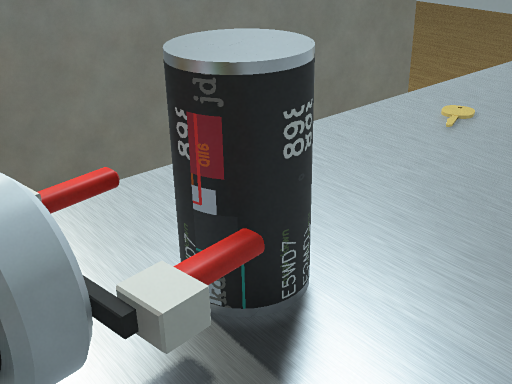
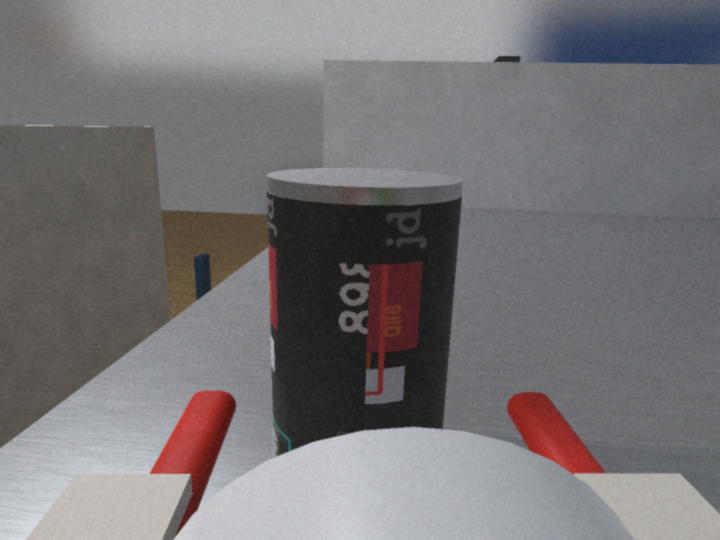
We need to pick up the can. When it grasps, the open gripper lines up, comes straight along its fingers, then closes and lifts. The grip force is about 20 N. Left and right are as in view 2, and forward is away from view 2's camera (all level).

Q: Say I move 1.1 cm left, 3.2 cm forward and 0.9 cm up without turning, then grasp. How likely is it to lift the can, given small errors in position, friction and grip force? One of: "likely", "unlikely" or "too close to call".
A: too close to call
